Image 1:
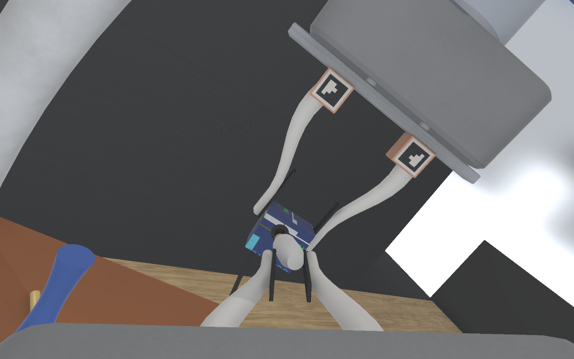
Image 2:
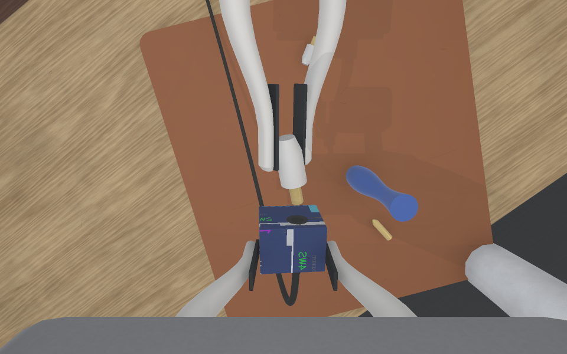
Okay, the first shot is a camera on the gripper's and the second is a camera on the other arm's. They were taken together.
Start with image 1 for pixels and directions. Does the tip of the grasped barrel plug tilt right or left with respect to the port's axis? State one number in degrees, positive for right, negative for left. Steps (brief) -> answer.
Tip at (279, 238)
30 mm back along its center line: (294, 259)
If it were straight, that would be at (278, 260)
The difference has a component of 15.8 px right
At about 2.23 px/mm, that's 15.8 / 2.23 = 7.1 mm
Its tail end leans asin(7.1 / 30) = 14° that way, so its tip points left
=> -14
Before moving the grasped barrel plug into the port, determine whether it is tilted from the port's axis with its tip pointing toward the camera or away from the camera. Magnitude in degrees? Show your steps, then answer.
Tip at (279, 238)
30 mm back along its center line: (294, 259)
If it were straight, that would be at (278, 260)
The difference has a component of 0.9 px toward the camera
At about 2.11 px/mm, that's 0.9 / 2.11 = 0.4 mm
Its tail end leans asin(0.4 / 30) = 1° that way, so its tip points away from the camera
=> 1 degree away
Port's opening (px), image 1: (279, 233)
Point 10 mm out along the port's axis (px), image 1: (279, 239)
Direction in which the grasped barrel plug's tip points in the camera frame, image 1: [-0.24, -0.15, 0.96]
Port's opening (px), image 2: (297, 219)
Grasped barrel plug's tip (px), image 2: (297, 203)
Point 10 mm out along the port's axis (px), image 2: (297, 199)
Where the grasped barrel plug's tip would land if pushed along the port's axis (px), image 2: (297, 219)
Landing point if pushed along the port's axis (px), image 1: (279, 233)
